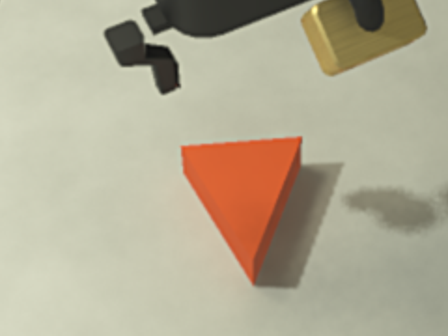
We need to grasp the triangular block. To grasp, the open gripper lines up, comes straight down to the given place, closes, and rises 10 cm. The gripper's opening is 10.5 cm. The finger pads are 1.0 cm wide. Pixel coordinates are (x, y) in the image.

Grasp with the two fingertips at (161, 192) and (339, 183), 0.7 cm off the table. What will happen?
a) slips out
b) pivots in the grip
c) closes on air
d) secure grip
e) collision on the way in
d
